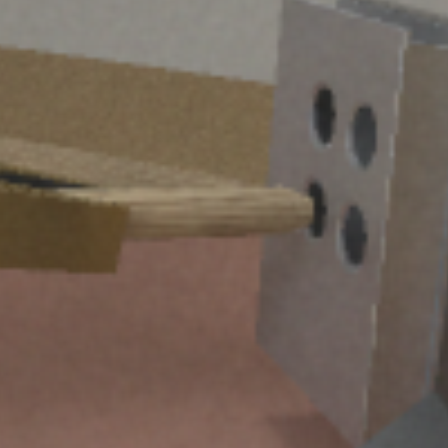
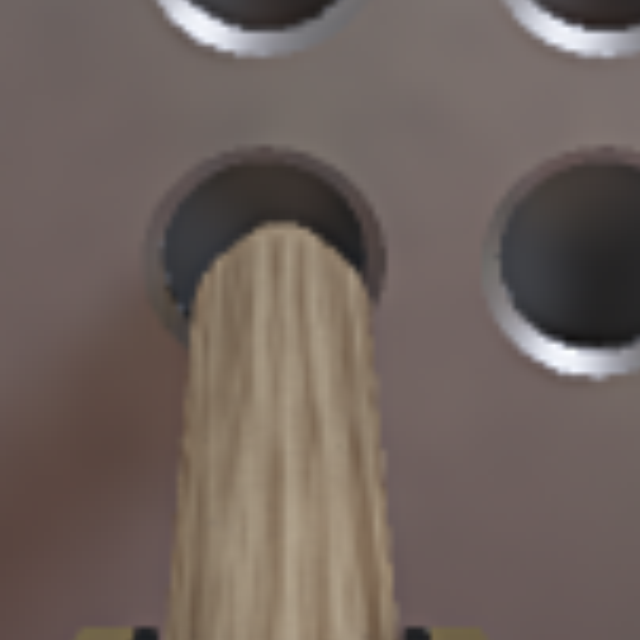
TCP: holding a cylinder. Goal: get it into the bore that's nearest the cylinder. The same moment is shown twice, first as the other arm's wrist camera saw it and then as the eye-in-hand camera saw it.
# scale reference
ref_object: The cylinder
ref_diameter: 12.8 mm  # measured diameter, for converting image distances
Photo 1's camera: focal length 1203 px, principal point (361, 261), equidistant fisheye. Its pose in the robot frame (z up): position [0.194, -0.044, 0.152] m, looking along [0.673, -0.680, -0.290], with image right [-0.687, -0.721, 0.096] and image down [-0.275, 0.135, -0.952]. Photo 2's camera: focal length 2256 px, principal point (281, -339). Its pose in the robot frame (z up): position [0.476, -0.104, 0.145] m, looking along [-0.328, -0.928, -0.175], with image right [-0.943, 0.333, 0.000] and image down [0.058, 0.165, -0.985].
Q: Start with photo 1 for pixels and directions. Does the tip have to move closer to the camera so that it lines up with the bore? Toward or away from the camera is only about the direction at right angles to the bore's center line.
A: no
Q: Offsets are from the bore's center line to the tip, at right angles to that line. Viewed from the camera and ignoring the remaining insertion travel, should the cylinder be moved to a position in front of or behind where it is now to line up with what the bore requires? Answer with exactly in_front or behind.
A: behind
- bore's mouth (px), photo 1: (312, 209)
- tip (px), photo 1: (308, 210)
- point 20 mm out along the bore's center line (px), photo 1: (242, 210)
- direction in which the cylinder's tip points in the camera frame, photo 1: [0.91, -0.04, 0.42]
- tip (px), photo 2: (281, 271)
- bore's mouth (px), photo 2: (264, 262)
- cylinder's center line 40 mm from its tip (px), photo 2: (281, 577)
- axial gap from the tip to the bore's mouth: 2 mm
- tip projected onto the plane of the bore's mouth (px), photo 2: (281, 261)
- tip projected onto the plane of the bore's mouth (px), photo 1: (314, 210)
